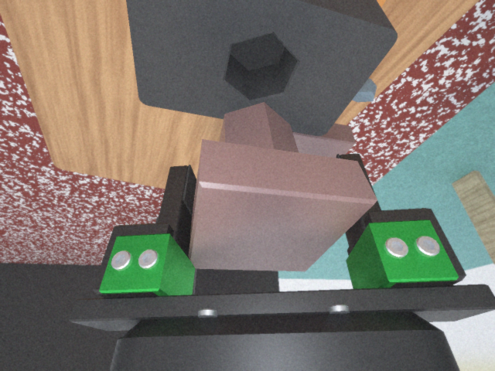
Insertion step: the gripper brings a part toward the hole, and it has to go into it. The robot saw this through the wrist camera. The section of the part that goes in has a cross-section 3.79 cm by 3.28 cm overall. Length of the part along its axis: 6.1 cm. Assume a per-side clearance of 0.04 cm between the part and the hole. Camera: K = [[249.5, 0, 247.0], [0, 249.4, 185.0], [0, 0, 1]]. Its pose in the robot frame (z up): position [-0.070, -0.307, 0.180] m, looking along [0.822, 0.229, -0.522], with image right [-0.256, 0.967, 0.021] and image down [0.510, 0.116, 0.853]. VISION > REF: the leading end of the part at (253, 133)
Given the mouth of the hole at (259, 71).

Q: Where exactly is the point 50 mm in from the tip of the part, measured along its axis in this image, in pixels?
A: (264, 215)

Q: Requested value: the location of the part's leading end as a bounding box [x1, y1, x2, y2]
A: [221, 104, 285, 157]

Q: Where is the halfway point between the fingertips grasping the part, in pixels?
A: (263, 173)

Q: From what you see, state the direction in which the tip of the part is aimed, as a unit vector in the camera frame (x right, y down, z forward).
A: [-0.07, -0.76, 0.65]

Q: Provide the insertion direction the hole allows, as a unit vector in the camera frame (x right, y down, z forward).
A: [-0.02, -0.85, 0.52]

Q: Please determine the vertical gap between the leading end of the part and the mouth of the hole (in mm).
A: 28 mm

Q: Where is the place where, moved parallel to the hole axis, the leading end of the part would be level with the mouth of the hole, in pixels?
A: (251, 96)

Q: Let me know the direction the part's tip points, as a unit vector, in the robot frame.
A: [0.17, -0.01, -0.99]

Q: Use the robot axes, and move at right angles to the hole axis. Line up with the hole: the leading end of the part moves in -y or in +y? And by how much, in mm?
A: 0 mm

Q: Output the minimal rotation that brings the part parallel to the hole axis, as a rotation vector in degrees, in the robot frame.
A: [0, 10, 0]

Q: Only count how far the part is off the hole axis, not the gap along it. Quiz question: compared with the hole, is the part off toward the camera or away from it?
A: Away from it

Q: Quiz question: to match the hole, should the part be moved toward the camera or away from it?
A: Toward it

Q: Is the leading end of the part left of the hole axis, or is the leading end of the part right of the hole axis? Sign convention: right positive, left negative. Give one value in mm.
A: -5

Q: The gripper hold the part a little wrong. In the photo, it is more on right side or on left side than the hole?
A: Left side

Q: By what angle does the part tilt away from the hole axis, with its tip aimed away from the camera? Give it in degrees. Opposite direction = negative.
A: +9

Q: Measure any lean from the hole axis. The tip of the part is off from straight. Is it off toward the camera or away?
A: away

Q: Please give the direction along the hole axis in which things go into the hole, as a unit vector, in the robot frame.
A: [0.00, 0.00, -1.00]
